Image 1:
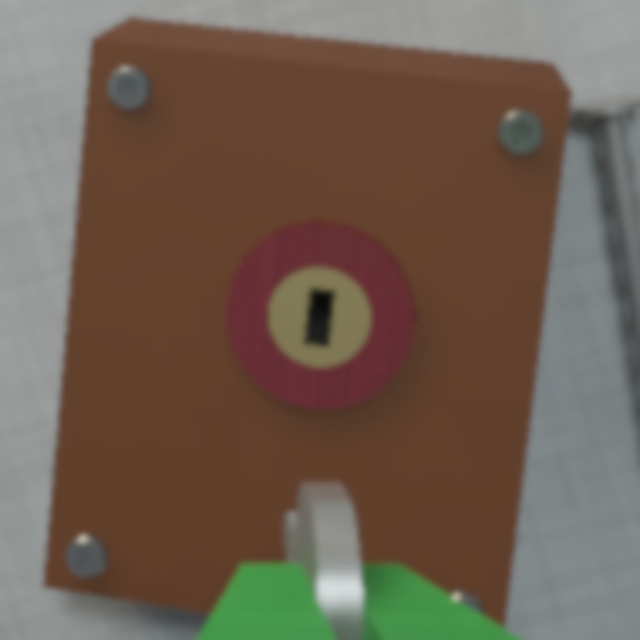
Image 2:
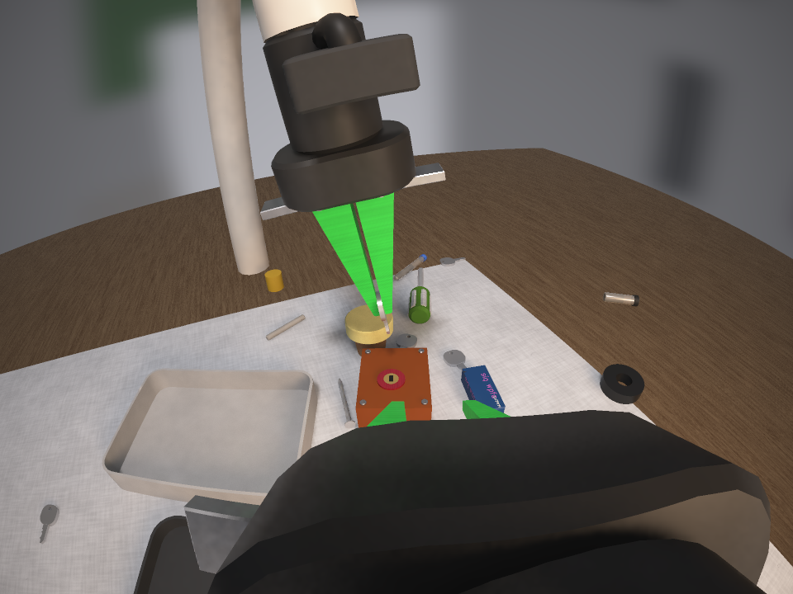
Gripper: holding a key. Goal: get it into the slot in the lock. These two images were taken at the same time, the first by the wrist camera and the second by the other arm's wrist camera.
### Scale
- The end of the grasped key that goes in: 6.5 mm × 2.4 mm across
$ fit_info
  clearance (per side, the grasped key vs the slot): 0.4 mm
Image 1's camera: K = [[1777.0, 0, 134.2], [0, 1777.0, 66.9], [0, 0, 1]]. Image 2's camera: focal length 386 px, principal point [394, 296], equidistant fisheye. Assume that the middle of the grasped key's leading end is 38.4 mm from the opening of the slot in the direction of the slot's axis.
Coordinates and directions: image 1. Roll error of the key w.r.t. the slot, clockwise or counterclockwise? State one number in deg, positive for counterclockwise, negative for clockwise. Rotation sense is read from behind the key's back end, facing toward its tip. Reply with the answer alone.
6
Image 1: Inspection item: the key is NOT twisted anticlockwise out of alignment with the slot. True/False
False
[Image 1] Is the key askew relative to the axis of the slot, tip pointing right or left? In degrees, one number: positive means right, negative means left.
-8
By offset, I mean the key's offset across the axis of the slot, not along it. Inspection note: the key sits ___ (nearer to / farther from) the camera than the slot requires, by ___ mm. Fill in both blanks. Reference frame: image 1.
Farther from, 11.6 mm
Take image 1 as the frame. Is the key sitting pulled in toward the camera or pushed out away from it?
Pushed out away from the camera, 11.6 mm.
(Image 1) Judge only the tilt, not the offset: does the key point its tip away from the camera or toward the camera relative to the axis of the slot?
away
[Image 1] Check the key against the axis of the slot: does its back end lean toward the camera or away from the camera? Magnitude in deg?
toward, 8°
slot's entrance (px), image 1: [319, 317]
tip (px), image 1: [296, 525]
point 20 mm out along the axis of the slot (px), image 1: [309, 363]
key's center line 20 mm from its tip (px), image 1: [316, 582]
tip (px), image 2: [388, 333]
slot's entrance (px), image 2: [391, 378]
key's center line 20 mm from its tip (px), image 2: [383, 314]
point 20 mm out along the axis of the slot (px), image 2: [390, 360]
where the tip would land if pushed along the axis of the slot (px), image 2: [390, 368]
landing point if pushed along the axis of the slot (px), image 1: [317, 410]
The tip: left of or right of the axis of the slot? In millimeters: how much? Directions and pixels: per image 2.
left, 0.4 mm
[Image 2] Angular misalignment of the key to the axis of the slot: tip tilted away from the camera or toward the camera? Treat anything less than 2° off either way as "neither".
away
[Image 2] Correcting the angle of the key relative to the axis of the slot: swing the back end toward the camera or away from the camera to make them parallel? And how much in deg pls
away, 7°
